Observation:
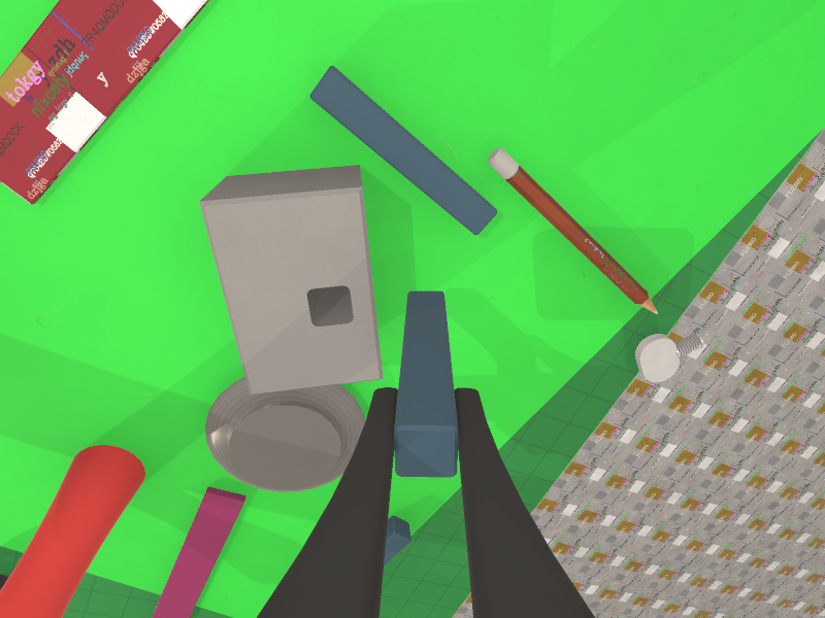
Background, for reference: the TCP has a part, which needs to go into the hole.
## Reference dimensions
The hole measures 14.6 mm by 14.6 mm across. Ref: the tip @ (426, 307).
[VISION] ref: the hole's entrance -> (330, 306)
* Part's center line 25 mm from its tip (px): (426, 338)
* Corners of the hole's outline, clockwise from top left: (305, 289), (349, 285), (354, 322), (312, 327)
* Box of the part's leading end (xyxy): [409, 292, 442, 322]
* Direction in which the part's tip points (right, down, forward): [0.03, -0.38, 0.93]
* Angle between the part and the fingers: 0.0°
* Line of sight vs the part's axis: 22.0°
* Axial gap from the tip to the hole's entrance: 1.4 mm
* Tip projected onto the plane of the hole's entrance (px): (425, 305)
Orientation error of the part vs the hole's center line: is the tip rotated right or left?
Right
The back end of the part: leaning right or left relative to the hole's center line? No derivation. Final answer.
Left
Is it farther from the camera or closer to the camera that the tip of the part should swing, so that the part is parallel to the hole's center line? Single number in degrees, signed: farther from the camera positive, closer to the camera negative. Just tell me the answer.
-5.1
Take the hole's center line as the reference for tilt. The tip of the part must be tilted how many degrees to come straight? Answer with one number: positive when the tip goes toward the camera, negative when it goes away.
+5.1°
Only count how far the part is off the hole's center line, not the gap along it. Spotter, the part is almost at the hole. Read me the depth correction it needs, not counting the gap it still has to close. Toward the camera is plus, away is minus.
+4.5 mm
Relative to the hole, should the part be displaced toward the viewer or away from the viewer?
Toward the viewer
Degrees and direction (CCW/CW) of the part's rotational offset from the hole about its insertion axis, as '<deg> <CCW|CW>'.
3.1 CW
